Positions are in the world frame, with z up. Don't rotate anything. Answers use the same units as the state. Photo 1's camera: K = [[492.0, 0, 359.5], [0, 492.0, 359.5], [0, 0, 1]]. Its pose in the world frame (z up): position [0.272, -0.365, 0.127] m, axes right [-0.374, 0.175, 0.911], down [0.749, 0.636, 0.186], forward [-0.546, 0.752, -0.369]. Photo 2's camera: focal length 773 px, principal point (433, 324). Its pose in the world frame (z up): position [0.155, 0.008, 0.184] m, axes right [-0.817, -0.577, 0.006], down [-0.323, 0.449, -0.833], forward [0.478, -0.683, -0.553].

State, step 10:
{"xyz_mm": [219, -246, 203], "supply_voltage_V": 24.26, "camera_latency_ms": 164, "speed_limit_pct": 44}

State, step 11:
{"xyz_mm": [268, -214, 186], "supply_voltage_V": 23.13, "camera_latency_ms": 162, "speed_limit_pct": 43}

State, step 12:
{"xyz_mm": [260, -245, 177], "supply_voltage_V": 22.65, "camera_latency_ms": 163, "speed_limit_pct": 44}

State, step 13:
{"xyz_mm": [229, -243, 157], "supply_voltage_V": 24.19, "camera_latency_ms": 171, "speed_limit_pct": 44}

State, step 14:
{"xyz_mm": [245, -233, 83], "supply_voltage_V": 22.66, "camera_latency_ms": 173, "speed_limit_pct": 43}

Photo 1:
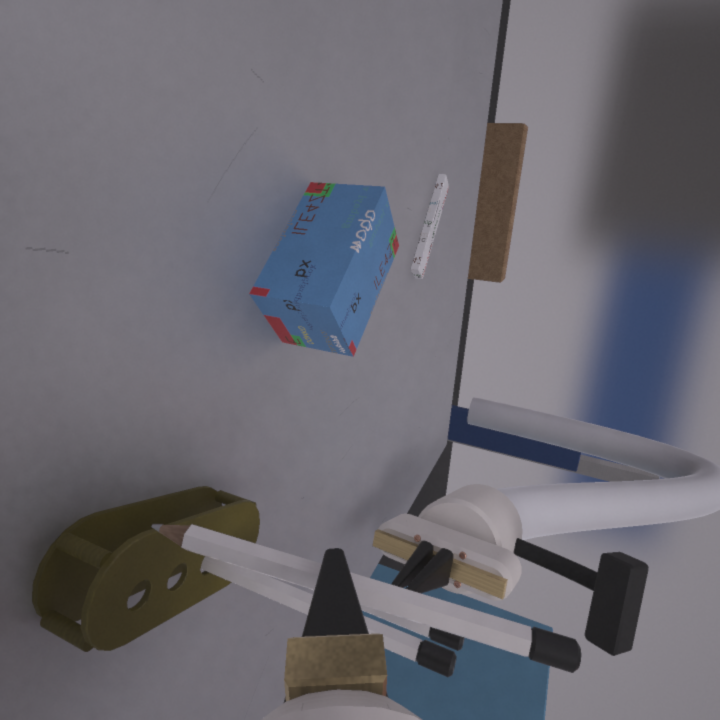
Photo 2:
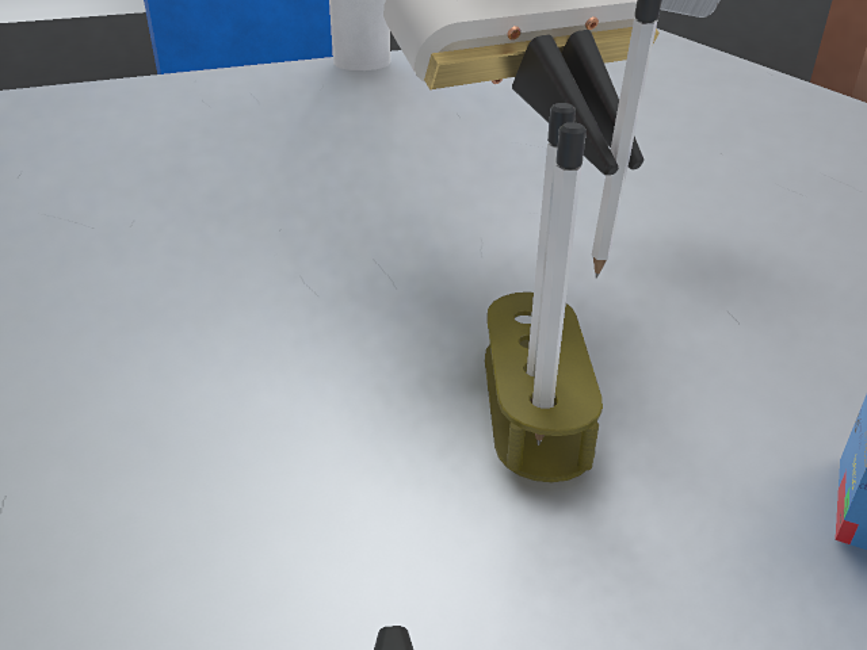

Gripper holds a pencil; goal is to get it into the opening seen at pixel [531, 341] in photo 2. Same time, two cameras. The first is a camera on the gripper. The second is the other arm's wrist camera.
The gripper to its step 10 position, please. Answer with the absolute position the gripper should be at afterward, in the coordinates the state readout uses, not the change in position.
[219, -246, 203]
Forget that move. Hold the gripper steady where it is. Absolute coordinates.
[245, -233, 83]
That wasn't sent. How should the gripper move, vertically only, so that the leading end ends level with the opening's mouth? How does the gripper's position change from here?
[0, 0, -10]
